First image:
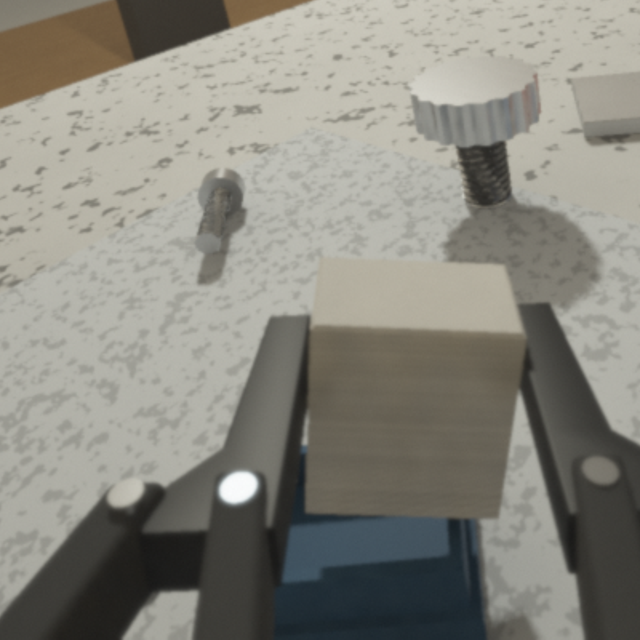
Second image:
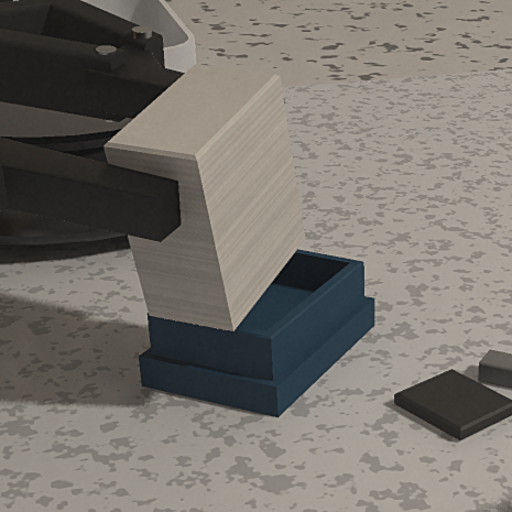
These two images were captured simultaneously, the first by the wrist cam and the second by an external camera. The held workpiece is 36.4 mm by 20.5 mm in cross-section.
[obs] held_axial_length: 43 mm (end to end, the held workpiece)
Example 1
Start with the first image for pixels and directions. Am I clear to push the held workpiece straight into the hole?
No. Swing the held workpiece's tail end 13° left and 3° farther from the camera, pivoting on its lower end. Turn it 2° clockwise, as seen from its tail end. Shift the held workpiece 12.6 mm left and 3.3 mm farther from the camera. Then guide it straight in.
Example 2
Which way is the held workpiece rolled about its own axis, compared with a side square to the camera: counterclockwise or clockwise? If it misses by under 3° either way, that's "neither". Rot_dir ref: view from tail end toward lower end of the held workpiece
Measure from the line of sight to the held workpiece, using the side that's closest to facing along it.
counterclockwise
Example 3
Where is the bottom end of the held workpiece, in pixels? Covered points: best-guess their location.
(400, 471)
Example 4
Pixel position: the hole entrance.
(343, 502)
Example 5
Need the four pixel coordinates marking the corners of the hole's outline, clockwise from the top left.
(256, 458), (442, 438), (449, 555), (230, 575)
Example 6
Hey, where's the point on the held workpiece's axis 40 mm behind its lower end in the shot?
(414, 307)
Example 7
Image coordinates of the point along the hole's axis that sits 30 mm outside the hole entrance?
(314, 388)
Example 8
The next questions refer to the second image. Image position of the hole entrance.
(261, 284)
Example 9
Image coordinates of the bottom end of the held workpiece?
(231, 277)
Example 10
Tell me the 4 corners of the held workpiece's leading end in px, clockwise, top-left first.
(229, 230), (301, 242), (232, 331), (154, 316)
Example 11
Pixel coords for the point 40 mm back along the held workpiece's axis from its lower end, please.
(198, 120)
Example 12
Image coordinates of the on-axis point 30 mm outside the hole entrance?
(255, 164)
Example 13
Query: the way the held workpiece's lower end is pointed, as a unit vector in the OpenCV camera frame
[0.02, 0.78, 0.63]
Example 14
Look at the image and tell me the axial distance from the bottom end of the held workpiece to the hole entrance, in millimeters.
7.0 mm
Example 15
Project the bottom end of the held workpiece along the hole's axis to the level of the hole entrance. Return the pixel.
(232, 305)
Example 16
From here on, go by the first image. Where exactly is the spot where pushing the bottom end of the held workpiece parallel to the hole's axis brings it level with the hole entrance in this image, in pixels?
(405, 496)
